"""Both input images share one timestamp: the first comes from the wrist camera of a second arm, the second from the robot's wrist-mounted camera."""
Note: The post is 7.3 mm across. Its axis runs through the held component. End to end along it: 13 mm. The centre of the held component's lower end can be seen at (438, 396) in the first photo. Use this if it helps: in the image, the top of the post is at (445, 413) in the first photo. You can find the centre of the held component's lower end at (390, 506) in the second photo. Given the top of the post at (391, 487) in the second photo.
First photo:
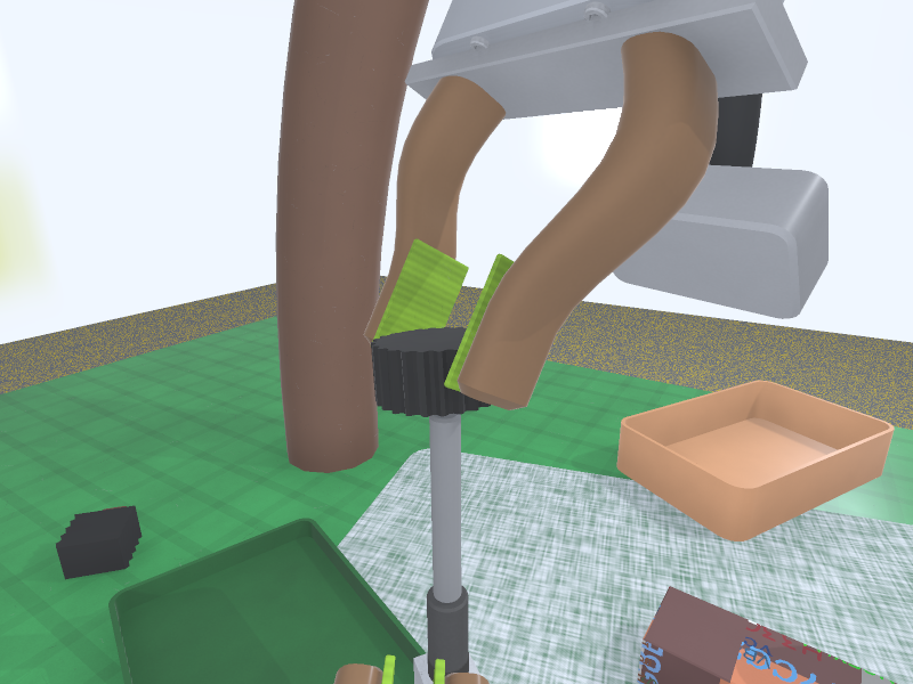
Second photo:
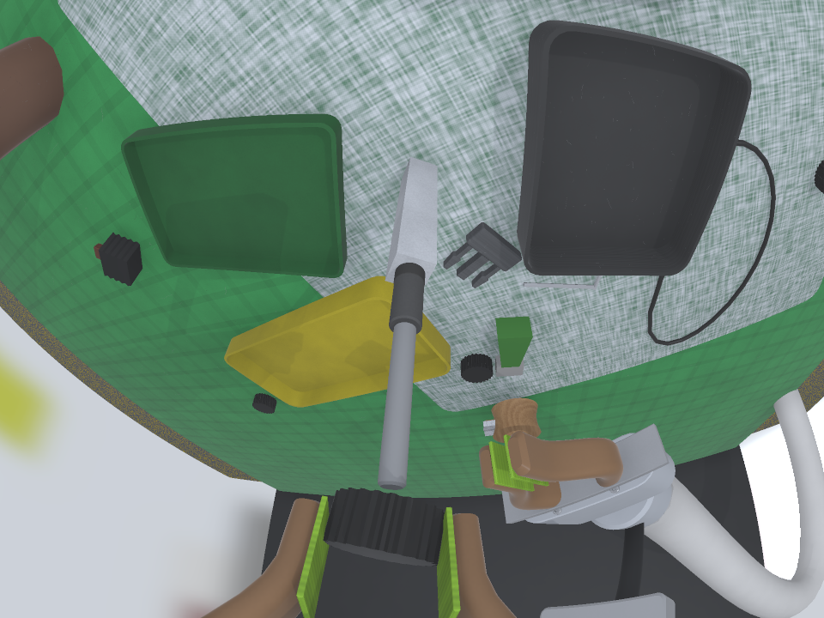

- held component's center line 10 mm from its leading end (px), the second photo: (381, 543)
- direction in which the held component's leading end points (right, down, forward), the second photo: [0.18, -0.71, 0.69]
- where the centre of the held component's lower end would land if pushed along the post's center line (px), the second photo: (391, 488)
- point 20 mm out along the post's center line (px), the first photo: (443, 329)
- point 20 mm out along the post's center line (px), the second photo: (385, 564)
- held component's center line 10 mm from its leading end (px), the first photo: (436, 352)
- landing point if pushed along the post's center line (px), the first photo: (439, 415)
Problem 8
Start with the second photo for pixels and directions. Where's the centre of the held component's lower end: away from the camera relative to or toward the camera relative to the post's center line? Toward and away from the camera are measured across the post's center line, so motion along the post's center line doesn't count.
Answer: away
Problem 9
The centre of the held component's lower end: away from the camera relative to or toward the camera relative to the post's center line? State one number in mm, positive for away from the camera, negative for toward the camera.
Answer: 1.7
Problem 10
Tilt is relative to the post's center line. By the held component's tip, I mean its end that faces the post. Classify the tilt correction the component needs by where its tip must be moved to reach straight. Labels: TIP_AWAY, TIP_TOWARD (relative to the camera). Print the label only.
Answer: TIP_TOWARD
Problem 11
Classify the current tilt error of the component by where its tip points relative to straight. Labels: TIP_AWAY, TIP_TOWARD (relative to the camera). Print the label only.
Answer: TIP_AWAY
